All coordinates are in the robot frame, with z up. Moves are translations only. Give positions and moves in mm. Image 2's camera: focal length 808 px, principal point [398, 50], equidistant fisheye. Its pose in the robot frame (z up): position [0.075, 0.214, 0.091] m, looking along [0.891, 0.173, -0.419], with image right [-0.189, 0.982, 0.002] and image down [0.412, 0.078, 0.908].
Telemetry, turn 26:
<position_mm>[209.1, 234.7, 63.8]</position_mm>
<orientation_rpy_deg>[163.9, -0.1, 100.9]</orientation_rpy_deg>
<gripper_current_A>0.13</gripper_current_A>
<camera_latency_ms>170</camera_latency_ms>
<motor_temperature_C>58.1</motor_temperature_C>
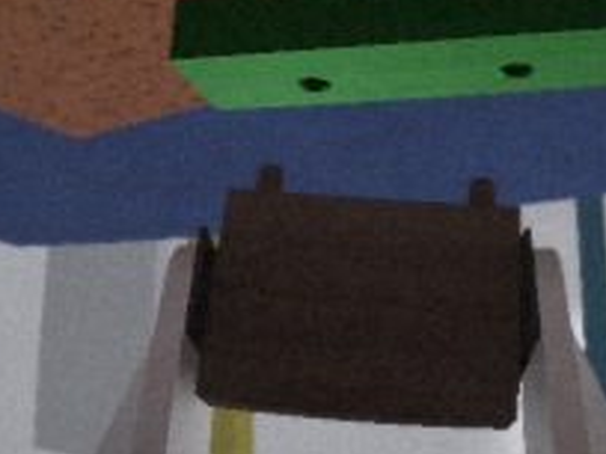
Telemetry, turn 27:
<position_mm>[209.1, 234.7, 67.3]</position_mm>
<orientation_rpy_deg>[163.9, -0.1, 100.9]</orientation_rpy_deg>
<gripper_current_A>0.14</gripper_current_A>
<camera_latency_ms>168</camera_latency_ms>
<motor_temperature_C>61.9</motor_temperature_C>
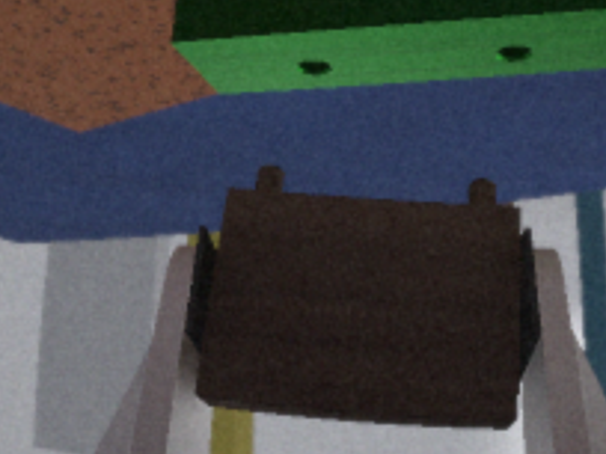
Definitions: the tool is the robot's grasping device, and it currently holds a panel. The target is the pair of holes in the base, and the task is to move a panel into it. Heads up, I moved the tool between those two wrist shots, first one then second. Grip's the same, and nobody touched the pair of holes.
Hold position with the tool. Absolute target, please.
[209.1, 234.7, 67.3]
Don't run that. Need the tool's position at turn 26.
[209.1, 234.7, 63.8]
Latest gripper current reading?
0.14 A
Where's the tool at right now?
[209.1, 234.7, 67.3]
